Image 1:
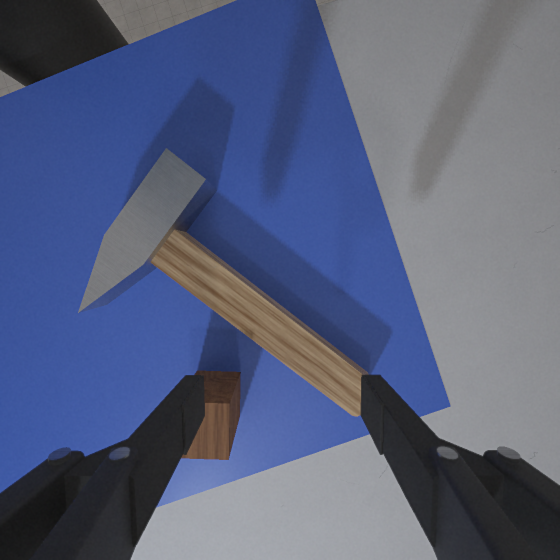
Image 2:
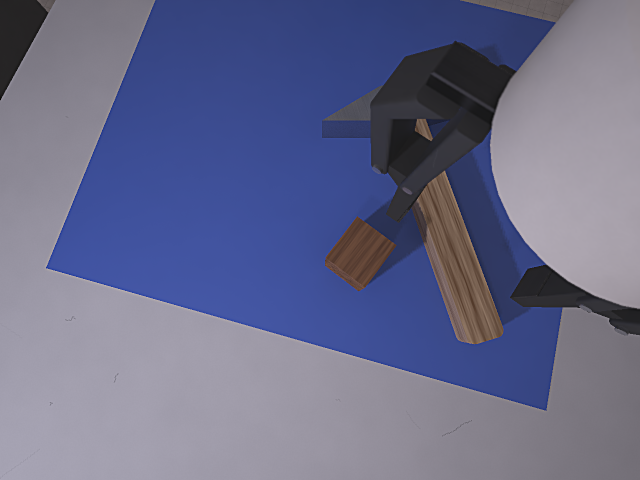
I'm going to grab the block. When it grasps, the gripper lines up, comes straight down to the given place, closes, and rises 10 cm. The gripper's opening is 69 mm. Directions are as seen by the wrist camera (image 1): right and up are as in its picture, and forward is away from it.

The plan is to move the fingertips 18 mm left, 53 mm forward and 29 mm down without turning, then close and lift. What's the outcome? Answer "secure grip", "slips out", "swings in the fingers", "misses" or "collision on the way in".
collision on the way in

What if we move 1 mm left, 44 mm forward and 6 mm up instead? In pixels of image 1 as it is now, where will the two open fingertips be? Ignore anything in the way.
[222, 355] and [337, 355]

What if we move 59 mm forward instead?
[228, 358] and [334, 357]
